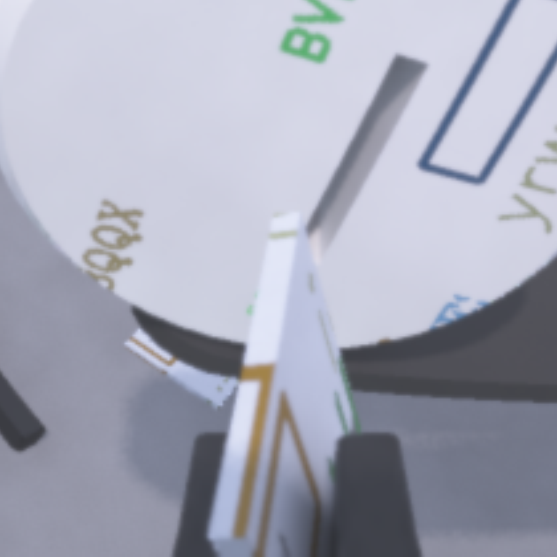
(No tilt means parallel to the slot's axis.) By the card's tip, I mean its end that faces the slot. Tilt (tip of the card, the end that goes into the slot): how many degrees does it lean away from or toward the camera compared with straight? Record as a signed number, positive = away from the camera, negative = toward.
9°
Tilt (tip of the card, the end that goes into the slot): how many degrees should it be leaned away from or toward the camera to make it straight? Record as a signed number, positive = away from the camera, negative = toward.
-9°
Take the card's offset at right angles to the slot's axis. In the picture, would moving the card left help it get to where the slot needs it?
No
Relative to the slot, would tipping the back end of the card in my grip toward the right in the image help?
Yes
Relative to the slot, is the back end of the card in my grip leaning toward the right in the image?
No
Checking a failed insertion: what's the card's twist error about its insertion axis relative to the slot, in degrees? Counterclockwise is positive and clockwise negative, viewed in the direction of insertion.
34°
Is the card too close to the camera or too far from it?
Too far
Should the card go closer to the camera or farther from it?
Closer
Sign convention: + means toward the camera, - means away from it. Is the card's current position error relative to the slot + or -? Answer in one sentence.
The error is -.
